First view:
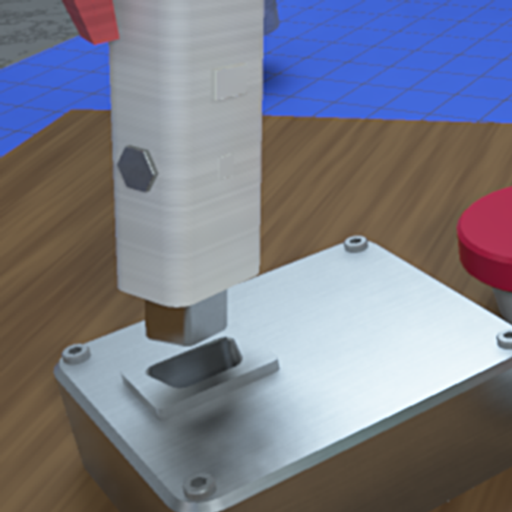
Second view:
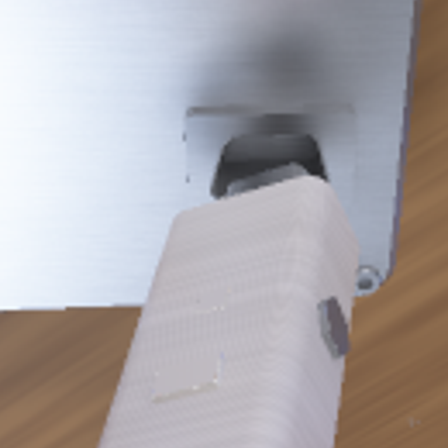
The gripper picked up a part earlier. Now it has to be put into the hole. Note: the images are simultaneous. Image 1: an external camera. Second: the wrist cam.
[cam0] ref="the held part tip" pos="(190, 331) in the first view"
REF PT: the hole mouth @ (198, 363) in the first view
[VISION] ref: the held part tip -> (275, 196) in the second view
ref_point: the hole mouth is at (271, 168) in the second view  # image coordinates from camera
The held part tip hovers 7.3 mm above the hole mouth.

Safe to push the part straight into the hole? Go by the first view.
No. Swing the part's back end 11 degrees left and 4 degrees toward the camera, pivoting on its tip. Roll it 25 degrees clockwise, as seen from its back end. Then slide it straight in.
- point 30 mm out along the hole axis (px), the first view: (165, 222)
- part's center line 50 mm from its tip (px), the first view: (188, 64)
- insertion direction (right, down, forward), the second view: [-0.10, -0.68, 0.73]
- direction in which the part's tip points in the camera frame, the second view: [0.11, -0.68, 0.73]
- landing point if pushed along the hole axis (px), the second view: (271, 168)
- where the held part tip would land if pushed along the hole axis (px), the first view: (198, 363)
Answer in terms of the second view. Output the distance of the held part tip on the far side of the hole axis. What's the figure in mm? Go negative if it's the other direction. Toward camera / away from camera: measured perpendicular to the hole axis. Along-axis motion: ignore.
0.0
